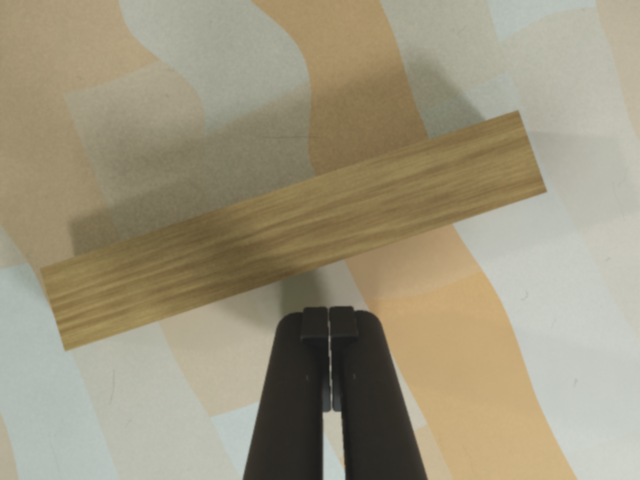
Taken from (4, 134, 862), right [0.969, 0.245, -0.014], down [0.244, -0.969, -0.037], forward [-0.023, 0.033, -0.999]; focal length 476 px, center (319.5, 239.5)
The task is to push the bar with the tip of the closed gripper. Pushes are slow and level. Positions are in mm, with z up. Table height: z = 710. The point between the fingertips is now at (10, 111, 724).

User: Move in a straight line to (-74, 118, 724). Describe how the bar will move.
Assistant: It slides, and turns clockwise by about 20° (seen from above).

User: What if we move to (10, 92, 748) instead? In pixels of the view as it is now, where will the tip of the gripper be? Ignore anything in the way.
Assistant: (310, 437)
